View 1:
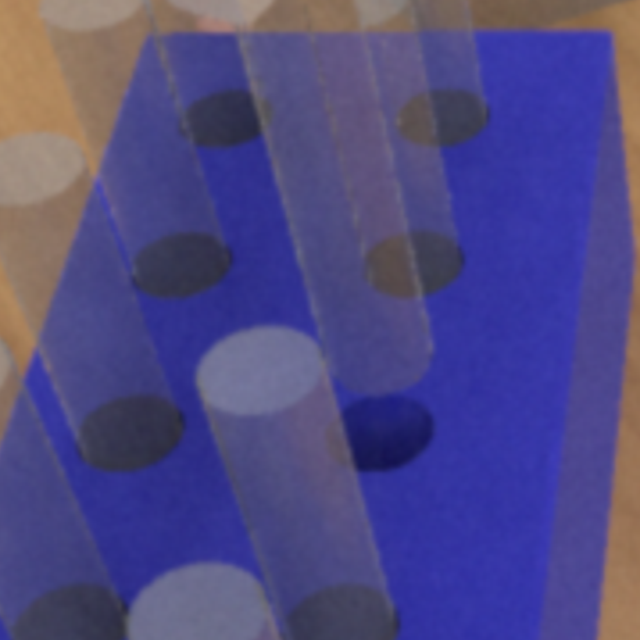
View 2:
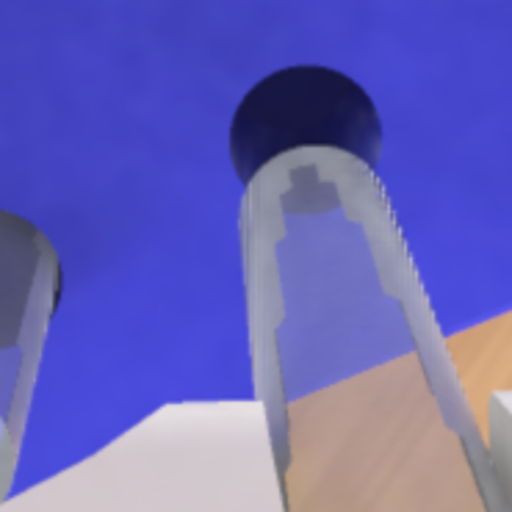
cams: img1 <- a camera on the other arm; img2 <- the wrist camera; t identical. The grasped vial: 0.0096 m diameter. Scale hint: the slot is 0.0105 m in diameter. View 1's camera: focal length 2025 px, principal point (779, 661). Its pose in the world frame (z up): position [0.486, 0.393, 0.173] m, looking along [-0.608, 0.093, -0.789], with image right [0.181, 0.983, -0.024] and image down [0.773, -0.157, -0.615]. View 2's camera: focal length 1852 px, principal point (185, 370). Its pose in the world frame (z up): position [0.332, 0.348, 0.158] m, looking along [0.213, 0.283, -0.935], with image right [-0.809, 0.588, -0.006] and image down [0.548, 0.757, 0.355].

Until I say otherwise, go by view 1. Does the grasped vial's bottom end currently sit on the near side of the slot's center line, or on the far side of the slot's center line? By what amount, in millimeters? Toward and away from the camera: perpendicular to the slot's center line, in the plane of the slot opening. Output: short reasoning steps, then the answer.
View 1: tip at (382, 362), slot at (379, 432)
View 2: tip at (313, 216), slot at (305, 141)
Let g be the gap along the axis, d the offset away from view 1's camera, and s the offset to the right in view 1
s ≈ 1.8 mm
In view 1 it looks 6.2 mm out along the axis: 0.72 g + 0.7 d = 6.2
In view 2 it looks -0.6 mm across the axis (right is positive): 0.88 d + 0.47 s = -0.6
Solving: g = 10.2 mm, d = -1.6 mm
=> 1.6 mm to the near side
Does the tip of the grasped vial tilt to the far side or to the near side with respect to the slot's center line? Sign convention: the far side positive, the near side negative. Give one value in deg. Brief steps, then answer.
If it were straight, the grasped vial would be seen about 48° from end-on
It's seen about 48° from end-on
Its rear end leans 48 - 48 = 0°
=> 0
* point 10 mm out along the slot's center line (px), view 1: (360, 356)
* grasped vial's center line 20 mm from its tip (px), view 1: (338, 185)
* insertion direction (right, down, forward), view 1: [0.02, 0.61, 0.79]
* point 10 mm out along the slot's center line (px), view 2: (314, 179)
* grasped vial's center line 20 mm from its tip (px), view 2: (338, 317)
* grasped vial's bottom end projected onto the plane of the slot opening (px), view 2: (304, 175)
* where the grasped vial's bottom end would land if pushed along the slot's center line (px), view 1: (401, 440)
